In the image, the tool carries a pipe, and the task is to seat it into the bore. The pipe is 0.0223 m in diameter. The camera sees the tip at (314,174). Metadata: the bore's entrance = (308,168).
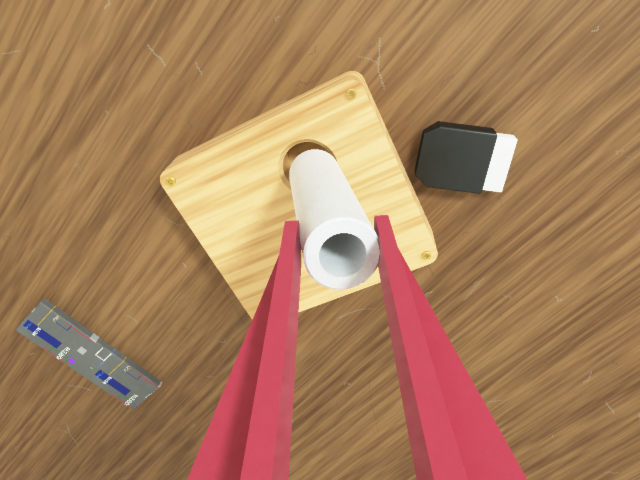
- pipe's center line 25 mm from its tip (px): (320,190)
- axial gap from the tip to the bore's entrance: 3 mm
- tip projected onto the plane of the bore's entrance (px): (315,171)
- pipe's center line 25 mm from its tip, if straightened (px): (309,197)
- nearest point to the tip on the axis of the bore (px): (307,171)
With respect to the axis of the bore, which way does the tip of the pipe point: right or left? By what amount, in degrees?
8.1° left
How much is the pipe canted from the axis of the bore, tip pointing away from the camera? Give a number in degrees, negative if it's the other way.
8.8
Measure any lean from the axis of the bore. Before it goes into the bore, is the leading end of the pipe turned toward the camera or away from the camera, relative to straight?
away
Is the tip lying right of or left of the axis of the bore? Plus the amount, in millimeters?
4 mm right
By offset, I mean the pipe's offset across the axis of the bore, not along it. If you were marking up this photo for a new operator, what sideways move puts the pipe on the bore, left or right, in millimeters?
Left, 4 mm
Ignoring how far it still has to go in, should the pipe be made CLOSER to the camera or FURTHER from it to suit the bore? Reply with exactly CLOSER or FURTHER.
CLOSER
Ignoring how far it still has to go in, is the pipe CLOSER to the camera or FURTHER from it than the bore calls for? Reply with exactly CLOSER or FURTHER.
FURTHER
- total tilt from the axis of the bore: 11.9°
